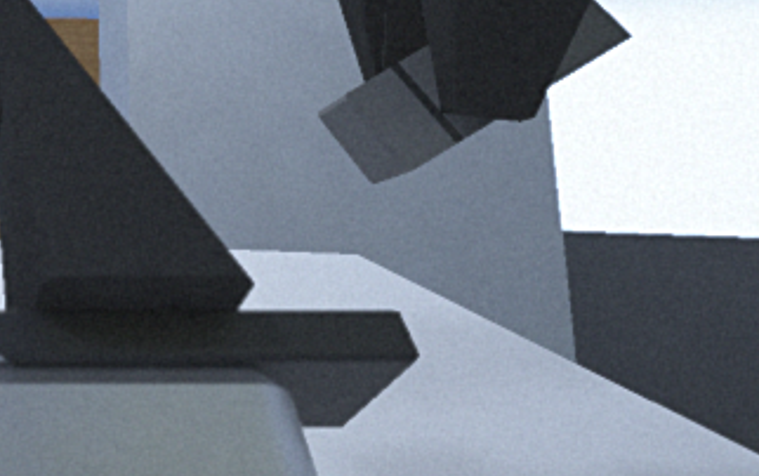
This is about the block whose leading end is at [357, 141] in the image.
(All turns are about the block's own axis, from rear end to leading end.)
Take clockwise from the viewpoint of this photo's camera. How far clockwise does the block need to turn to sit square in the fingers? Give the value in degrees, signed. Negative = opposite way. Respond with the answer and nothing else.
17
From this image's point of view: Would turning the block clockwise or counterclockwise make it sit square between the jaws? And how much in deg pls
Clockwise, 17 degrees
